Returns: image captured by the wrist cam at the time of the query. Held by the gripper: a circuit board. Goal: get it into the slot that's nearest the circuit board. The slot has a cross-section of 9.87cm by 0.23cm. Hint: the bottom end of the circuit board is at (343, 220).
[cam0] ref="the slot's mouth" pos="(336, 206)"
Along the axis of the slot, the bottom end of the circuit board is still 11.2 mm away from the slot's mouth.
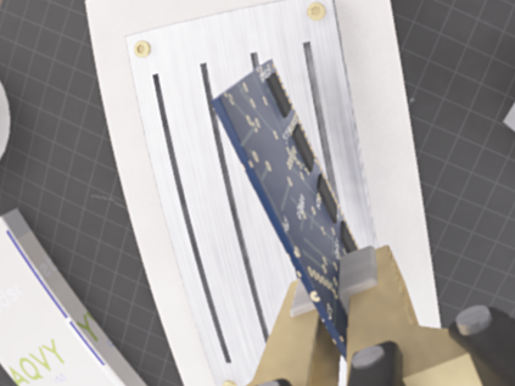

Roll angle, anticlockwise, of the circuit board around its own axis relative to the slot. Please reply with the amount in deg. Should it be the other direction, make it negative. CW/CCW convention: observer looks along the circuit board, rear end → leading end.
13
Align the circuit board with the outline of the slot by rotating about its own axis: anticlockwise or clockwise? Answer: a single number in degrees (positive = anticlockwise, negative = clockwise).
-13
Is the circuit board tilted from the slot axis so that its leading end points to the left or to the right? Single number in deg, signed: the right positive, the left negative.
-2
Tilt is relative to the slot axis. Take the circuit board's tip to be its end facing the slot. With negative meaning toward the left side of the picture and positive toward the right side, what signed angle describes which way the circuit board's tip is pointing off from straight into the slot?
-2°
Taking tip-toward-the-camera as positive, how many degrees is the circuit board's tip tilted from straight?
4 degrees
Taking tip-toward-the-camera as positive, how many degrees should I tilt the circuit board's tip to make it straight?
-4 degrees
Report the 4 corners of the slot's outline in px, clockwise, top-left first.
(303, 49), (311, 47), (367, 341), (360, 342)
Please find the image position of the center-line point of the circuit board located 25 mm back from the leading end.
(343, 260)
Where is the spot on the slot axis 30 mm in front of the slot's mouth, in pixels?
(331, 239)
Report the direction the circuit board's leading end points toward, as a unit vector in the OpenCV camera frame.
[-0.05, -0.27, 0.96]
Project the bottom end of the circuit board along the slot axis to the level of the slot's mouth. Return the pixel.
(344, 209)
